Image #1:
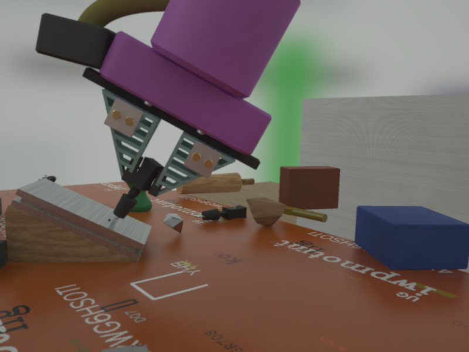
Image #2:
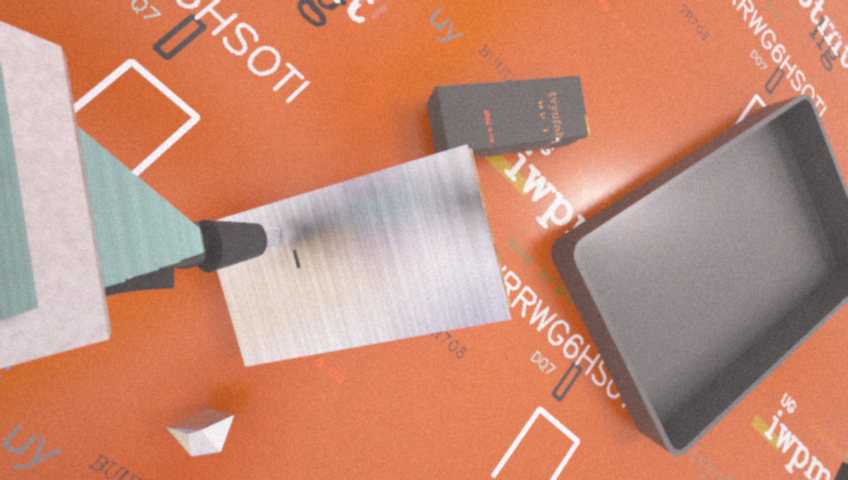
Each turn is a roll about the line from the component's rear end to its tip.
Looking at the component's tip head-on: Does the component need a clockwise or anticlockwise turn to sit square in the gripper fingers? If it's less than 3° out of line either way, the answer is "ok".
Clockwise

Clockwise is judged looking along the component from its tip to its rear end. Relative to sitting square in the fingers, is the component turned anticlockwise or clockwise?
Anticlockwise
